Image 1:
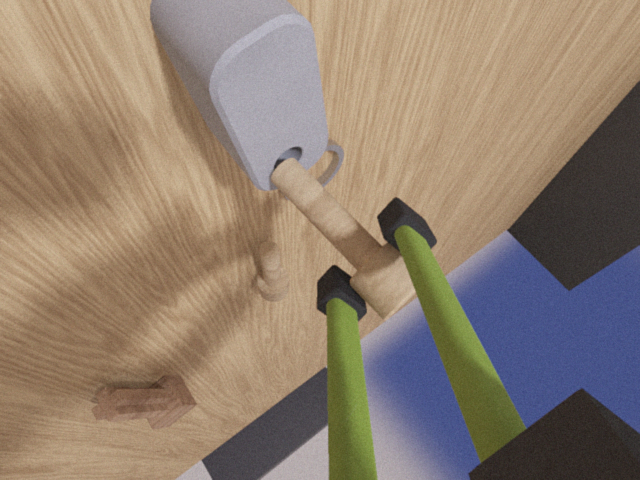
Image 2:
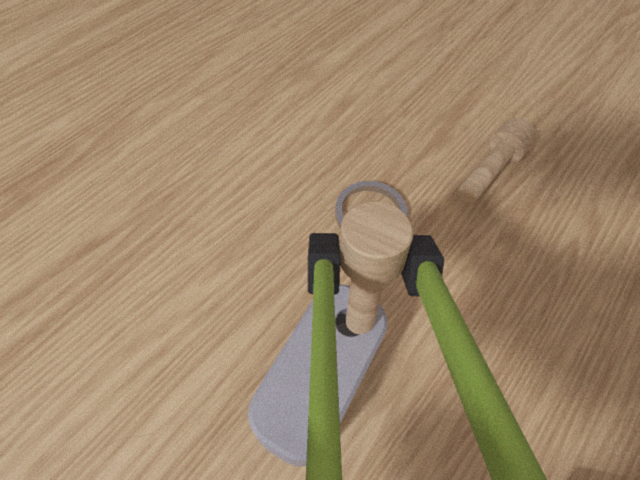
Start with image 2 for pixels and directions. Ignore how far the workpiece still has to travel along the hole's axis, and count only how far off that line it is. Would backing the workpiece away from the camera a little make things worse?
Yes
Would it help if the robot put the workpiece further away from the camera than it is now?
No
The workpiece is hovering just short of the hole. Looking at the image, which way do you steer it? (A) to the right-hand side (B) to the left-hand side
B
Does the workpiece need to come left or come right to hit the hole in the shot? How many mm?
Left, 3.2 mm
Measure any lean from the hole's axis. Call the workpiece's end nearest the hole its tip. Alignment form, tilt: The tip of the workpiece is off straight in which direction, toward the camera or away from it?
The tip is off straight by 5° toward the camera.
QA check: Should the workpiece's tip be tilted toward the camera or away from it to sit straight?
The tip should be tilted 5° away from the camera.
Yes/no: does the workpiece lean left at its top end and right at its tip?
yes
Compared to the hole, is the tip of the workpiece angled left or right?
Right.
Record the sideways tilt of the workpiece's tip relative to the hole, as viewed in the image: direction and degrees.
Right, 4°
